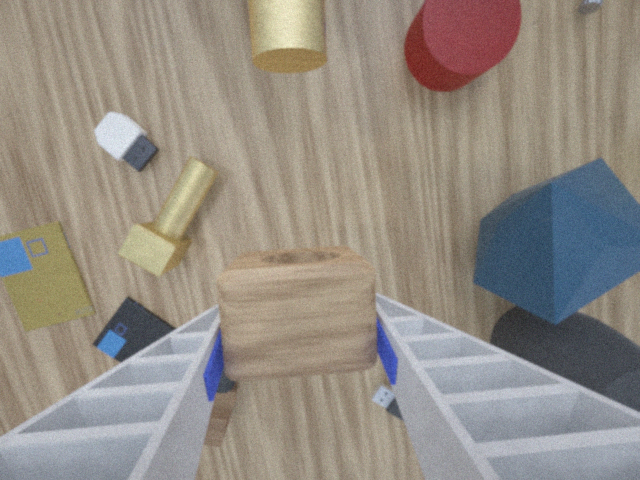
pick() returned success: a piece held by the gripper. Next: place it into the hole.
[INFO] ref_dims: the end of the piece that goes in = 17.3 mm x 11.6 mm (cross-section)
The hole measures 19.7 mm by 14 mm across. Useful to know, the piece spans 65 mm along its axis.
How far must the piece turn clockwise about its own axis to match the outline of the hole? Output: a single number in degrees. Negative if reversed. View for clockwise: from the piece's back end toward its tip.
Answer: 0
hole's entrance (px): (301, 256)
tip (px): (290, 61)
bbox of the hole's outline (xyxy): [261, 251, 340, 263]
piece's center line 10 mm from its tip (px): (287, 15)
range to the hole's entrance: 6.8 cm
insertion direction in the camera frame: [0.05, 0.99, 0.11]
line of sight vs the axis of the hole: 79°
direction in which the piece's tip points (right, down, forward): [0.05, 0.99, 0.11]
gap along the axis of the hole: 46 mm
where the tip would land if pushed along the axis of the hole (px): (301, 256)
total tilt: 0°
